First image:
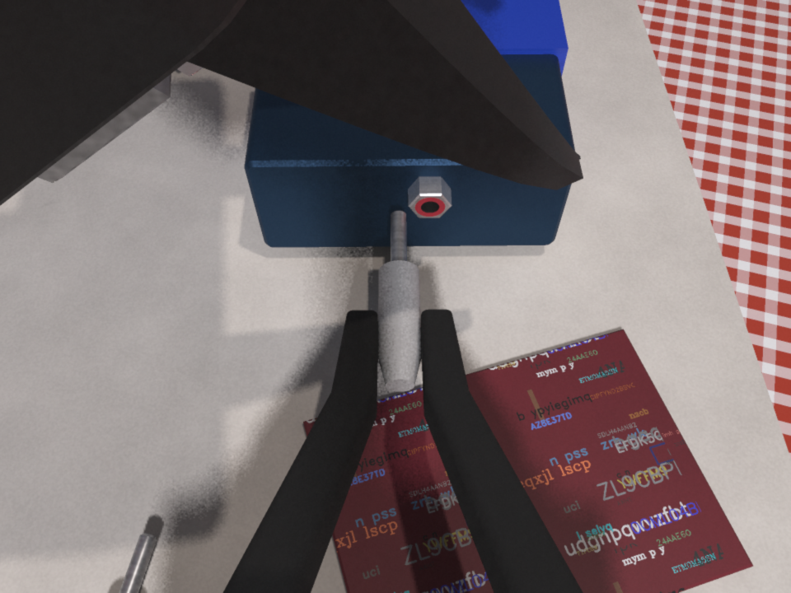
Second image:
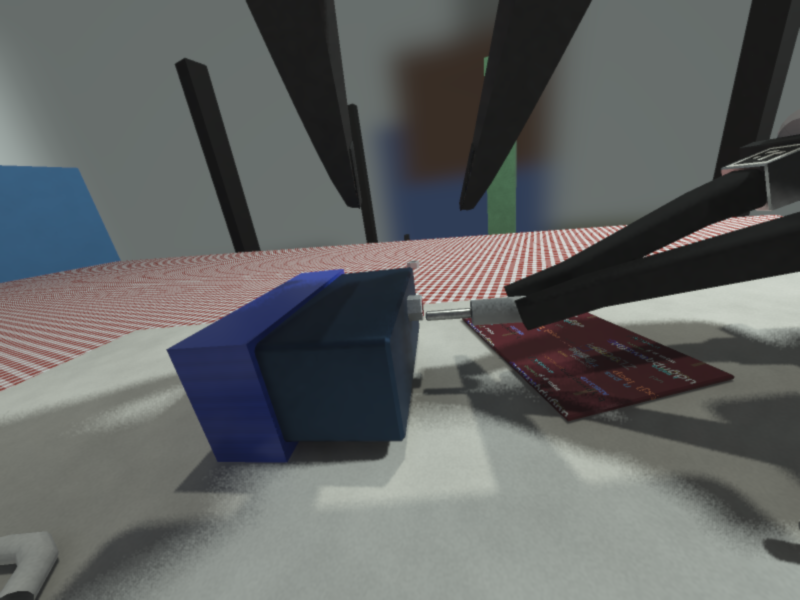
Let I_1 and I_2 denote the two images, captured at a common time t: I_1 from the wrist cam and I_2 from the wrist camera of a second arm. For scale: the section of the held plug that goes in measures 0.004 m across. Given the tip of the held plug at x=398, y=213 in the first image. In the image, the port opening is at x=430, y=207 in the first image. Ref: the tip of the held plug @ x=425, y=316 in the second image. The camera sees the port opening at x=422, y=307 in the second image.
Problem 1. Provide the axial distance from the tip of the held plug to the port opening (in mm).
1.5 mm

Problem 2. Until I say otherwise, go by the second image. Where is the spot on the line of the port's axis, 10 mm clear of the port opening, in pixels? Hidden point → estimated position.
x=446, y=305

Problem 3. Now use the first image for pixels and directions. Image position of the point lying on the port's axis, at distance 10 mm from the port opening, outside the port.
x=431, y=238

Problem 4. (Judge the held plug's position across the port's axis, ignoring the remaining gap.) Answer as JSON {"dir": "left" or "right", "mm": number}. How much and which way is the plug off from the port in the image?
{"dir": "left", "mm": 8.1}

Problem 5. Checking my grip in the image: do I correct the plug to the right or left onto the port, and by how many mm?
Right, 8.1 mm

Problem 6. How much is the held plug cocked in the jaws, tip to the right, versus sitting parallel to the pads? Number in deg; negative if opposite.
0

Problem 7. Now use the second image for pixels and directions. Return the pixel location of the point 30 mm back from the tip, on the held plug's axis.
x=503, y=310

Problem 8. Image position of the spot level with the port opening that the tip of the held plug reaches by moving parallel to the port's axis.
x=422, y=316

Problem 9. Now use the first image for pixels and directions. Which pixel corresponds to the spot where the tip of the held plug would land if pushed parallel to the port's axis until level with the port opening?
x=398, y=209

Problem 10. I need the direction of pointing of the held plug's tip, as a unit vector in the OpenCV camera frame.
[0.00, -0.85, 0.53]
